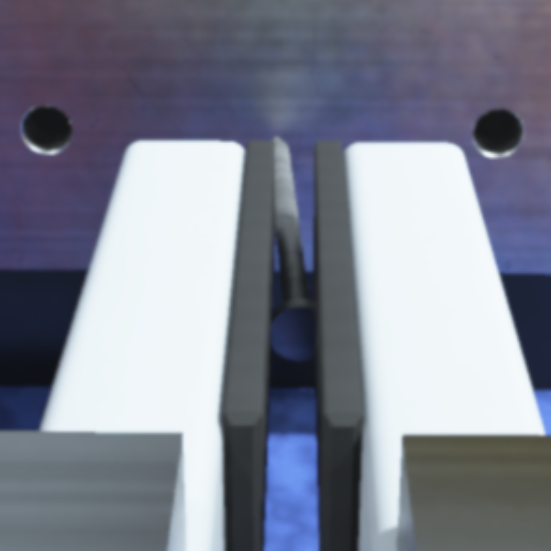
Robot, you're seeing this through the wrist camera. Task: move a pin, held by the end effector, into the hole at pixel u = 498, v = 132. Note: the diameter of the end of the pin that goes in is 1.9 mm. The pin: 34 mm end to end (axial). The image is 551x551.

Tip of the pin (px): (276, 137)
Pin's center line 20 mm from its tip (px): (288, 239)
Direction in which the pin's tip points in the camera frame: [-0.07, -0.38, 0.92]
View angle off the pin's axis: 23.5°
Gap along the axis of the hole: 0.0013 m
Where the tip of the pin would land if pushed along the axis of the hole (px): (276, 132)
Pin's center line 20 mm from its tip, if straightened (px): (272, 239)
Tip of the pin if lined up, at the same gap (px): (500, 138)
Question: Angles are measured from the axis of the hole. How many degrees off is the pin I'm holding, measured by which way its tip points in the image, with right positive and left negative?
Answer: -3.7°
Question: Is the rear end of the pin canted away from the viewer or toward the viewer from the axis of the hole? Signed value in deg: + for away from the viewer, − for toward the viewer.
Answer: 0.7
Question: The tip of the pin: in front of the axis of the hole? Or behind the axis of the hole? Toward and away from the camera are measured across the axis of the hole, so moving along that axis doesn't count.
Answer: In front
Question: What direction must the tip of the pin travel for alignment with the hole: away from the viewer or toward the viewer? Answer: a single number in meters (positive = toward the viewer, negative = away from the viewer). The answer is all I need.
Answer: -0.0037
